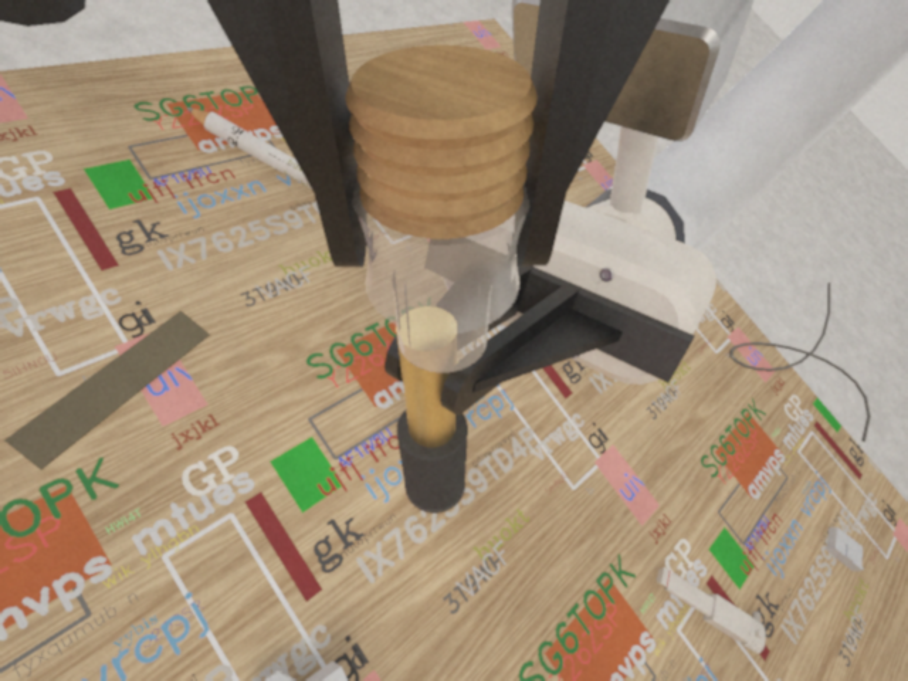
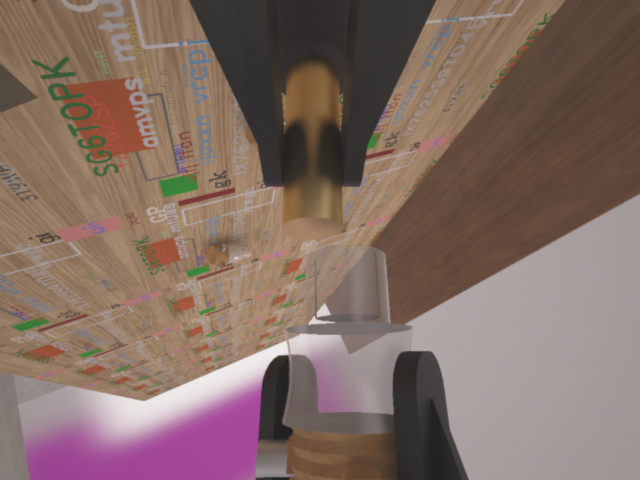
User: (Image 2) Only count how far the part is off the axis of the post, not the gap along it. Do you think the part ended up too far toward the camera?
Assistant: No
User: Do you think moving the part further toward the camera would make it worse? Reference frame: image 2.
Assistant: No
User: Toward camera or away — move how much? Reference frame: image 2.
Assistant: 4.6 mm toward the camera.
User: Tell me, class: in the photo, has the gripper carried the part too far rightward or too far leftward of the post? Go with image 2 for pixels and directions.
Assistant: It has carried it too far rightward.
